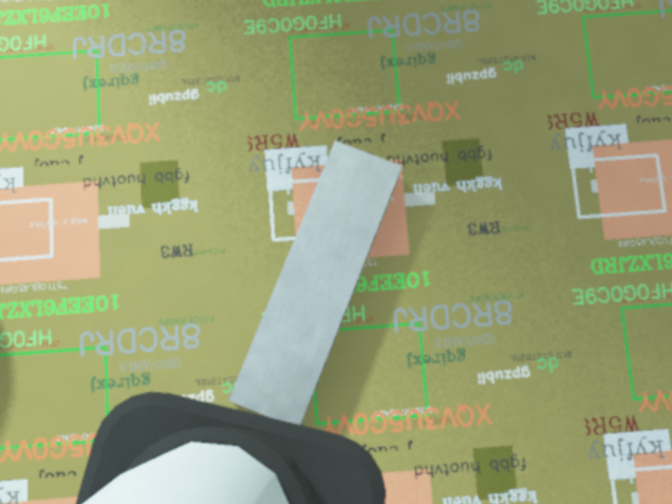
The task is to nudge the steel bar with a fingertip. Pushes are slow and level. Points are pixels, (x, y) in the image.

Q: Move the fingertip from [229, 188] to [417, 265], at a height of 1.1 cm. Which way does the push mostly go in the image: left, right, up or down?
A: right

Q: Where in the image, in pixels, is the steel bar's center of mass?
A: [317, 283]

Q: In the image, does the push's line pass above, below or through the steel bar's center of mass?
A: Above it

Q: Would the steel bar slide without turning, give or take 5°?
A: No
